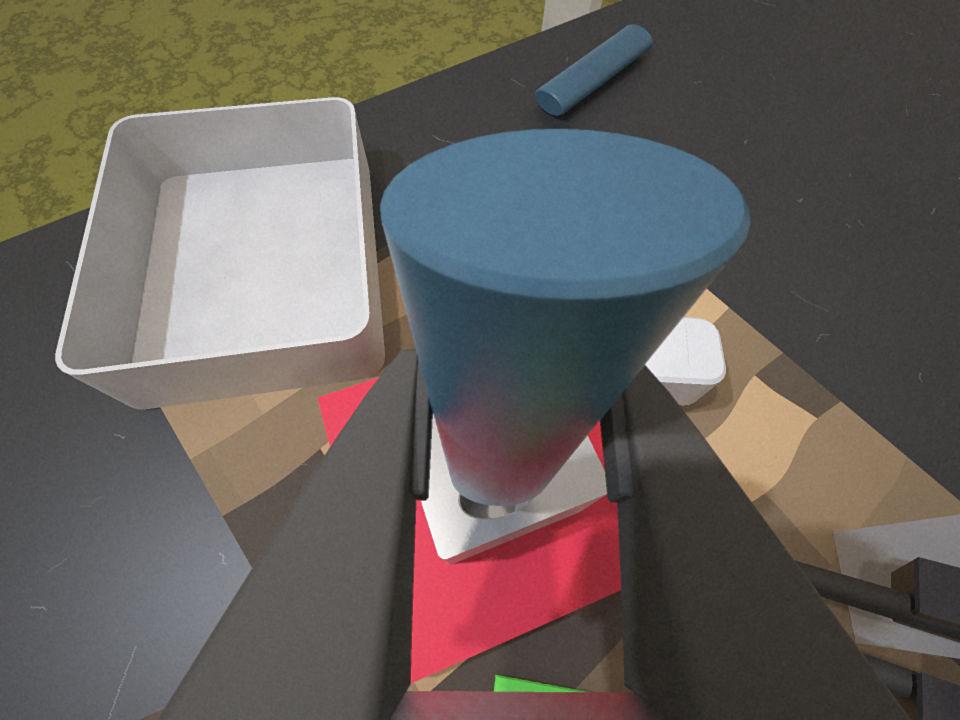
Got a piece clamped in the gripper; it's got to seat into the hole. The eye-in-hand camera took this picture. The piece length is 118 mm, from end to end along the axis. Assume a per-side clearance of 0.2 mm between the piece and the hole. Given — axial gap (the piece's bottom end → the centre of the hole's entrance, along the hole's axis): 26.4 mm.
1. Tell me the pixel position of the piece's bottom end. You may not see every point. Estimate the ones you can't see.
(499, 477)

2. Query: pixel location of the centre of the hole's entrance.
(500, 489)

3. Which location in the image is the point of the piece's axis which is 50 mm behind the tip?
(510, 433)

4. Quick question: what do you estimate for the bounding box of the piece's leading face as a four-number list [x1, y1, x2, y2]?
[454, 452, 543, 502]

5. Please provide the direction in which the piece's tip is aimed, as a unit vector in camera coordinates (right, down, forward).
[-0.01, 0.41, 0.91]

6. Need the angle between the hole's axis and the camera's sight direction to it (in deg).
10.4°

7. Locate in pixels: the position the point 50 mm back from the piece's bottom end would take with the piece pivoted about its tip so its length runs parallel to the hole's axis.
(512, 429)

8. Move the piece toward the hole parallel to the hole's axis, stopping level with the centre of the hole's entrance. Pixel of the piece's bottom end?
(495, 492)

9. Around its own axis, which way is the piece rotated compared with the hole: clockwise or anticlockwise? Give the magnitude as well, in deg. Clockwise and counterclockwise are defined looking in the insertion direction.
clockwise, 21.2°

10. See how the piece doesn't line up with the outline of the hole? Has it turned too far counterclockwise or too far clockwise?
clockwise

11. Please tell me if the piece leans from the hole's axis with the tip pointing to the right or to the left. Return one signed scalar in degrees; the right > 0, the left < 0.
0.6

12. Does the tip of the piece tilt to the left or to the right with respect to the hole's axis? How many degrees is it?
right, 0.6°

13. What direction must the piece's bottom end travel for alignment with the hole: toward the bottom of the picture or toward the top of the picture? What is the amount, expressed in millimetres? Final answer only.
up, 0.9 mm

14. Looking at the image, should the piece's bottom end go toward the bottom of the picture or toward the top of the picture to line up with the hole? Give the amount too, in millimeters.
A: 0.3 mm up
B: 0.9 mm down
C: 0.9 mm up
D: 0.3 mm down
C

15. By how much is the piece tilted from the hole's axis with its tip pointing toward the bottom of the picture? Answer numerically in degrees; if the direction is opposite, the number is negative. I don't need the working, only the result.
-1.0

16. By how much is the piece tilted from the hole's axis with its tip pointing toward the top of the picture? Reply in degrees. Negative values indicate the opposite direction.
1.0
